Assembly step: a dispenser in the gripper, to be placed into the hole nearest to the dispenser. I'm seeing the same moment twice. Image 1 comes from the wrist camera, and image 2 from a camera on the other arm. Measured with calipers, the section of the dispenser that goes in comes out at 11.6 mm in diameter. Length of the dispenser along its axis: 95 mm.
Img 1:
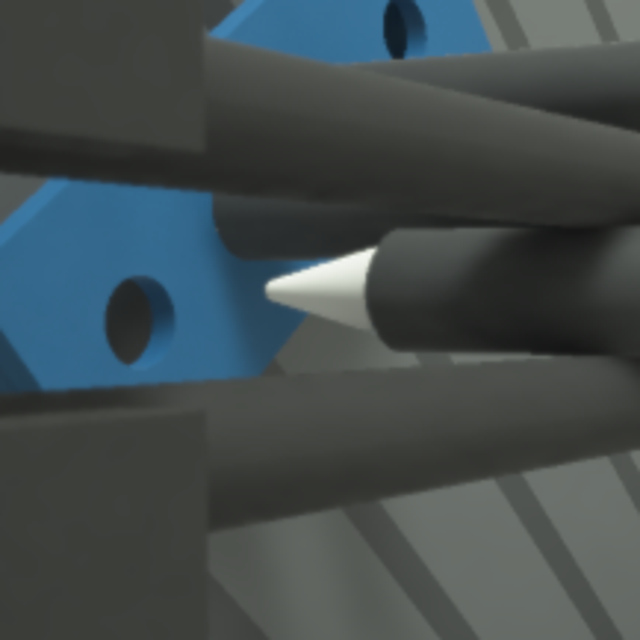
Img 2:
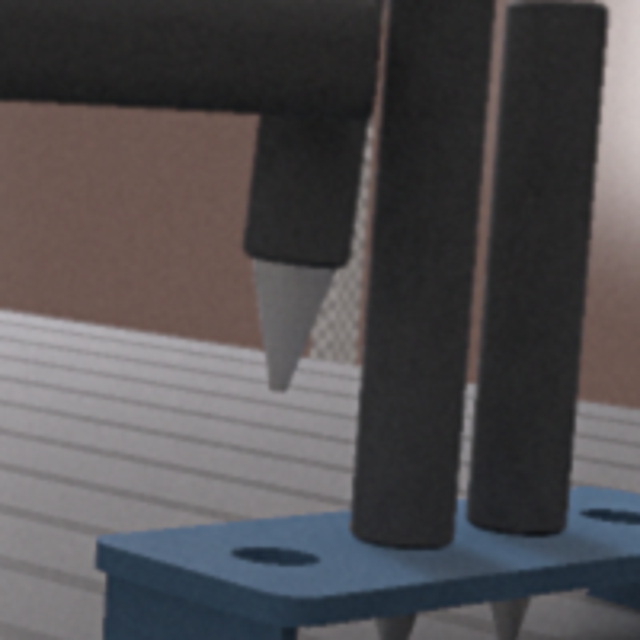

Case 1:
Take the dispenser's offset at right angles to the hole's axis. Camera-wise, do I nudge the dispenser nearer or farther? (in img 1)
farther
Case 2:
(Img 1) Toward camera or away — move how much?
0.8 mm away from the camera.
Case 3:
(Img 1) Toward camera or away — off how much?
0.8 mm toward the camera.
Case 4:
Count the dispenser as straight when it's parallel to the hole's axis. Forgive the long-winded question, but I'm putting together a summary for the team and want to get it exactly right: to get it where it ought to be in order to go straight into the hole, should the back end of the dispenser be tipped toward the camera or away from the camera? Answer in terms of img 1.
Toward
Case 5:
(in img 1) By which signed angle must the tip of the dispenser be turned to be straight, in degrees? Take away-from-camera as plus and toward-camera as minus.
+3°
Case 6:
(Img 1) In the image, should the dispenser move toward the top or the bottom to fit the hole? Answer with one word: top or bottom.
bottom
